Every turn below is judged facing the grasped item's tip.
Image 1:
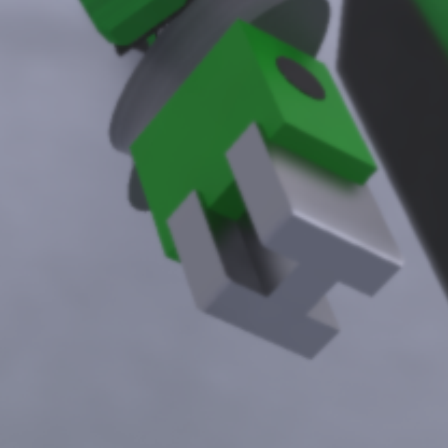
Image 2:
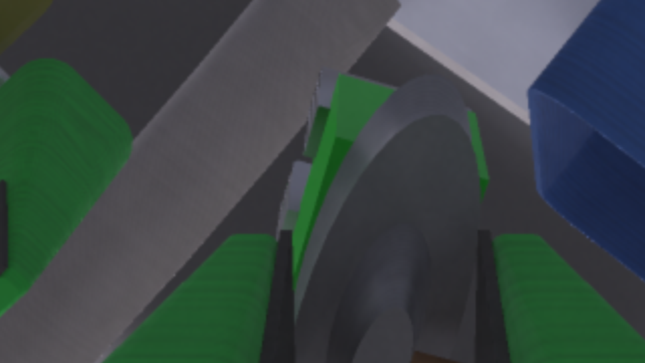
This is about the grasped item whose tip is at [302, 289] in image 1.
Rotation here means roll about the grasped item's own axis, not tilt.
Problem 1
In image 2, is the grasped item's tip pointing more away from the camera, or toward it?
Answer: away
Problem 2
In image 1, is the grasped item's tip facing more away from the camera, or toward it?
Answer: toward
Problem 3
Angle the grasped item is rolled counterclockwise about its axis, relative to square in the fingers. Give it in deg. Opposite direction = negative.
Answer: 17
